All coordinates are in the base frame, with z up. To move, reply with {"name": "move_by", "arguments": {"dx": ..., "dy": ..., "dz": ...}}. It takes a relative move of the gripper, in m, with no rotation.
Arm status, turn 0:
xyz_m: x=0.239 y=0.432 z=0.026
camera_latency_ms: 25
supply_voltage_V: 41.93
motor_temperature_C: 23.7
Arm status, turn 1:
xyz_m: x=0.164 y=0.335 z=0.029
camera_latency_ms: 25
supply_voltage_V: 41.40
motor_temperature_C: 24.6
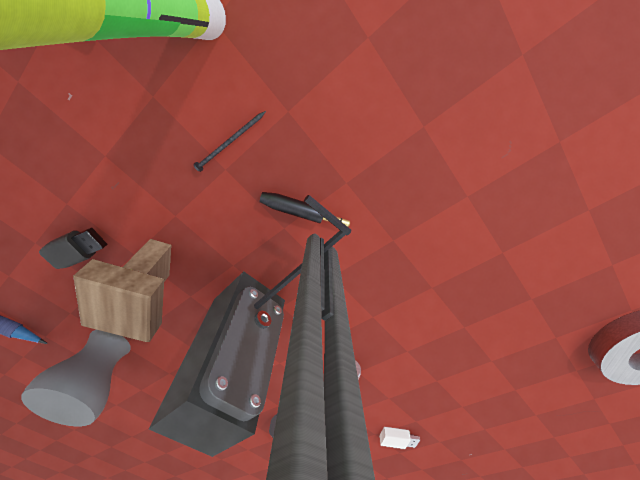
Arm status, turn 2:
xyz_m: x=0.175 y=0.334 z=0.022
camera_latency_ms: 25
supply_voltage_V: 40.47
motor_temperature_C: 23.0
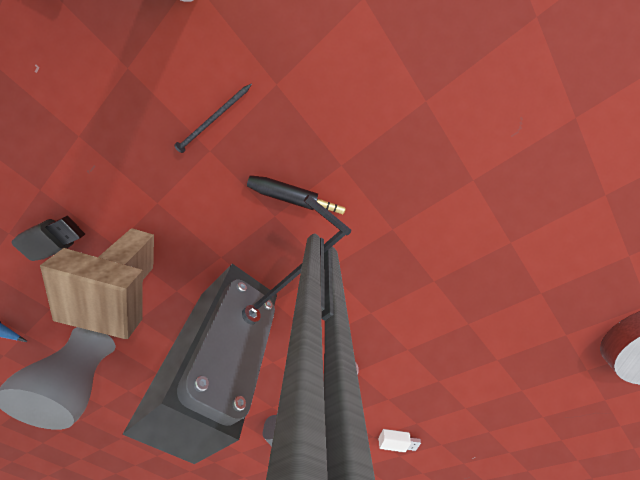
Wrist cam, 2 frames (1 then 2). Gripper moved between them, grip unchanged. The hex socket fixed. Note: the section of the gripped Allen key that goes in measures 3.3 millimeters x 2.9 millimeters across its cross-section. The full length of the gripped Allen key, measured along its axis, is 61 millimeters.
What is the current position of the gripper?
x=0.175 y=0.334 z=0.022
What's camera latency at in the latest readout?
25 ms
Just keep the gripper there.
{"name": "move_by", "arguments": {"dx": 0.000, "dy": 0.000, "dz": 0.000}}
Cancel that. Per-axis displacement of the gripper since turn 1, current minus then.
x=0.011 y=-0.001 z=-0.007
